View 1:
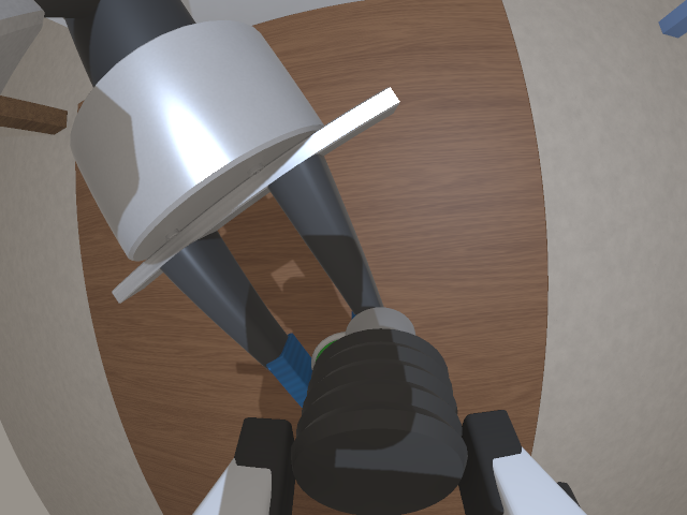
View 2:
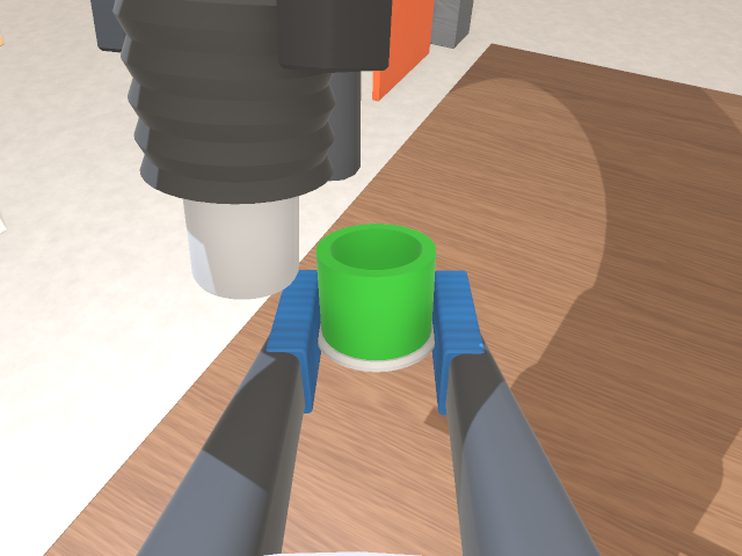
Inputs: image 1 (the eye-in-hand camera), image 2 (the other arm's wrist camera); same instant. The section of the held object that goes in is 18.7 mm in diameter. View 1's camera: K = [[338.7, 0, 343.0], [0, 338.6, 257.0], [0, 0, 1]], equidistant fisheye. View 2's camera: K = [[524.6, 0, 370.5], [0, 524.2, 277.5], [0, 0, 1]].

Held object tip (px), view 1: (380, 336)
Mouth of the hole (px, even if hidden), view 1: (351, 404)
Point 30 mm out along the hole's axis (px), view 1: (353, 479)
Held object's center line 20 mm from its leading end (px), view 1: (380, 386)
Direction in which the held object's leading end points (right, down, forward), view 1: [0.09, -0.34, 0.94]
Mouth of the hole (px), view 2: (376, 247)
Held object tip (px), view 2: (246, 271)
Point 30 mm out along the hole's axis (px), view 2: (375, 109)
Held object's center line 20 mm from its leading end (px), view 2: (240, 165)
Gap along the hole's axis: 6 mm
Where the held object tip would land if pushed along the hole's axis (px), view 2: (251, 300)
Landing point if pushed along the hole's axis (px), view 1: (378, 324)
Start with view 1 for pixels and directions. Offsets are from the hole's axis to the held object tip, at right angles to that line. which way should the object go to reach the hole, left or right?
left
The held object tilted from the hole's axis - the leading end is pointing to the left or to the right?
Right
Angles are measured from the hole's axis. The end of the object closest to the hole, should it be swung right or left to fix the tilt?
It should be swung left.
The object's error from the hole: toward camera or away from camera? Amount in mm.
Toward camera, 30 mm.
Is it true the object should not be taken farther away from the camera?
No
